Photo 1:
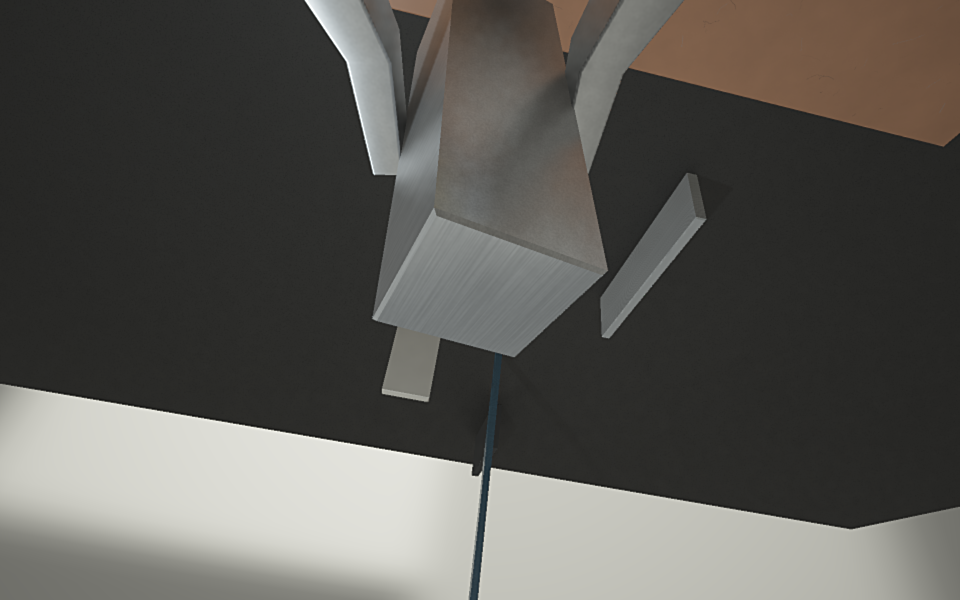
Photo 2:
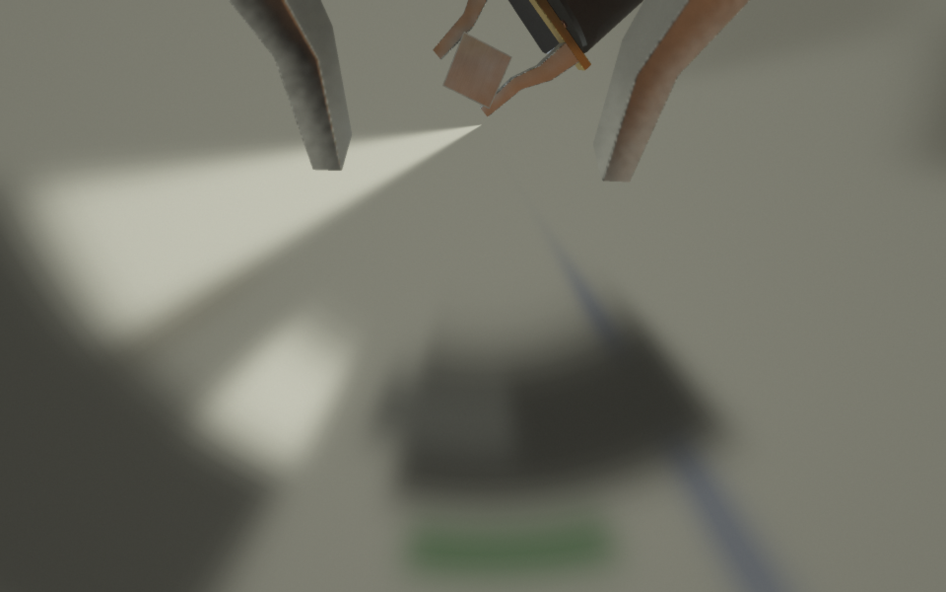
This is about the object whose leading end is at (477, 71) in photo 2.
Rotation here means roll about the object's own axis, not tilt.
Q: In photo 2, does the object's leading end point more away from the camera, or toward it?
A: Toward

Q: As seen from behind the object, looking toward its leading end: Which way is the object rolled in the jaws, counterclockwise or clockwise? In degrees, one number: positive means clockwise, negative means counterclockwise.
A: 24

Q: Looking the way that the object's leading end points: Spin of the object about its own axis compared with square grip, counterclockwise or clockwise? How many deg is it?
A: Clockwise, 24°

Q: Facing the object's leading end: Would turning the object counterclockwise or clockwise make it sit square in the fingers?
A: Clockwise

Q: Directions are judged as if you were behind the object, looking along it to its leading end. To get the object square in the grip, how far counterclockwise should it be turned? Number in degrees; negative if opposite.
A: 24
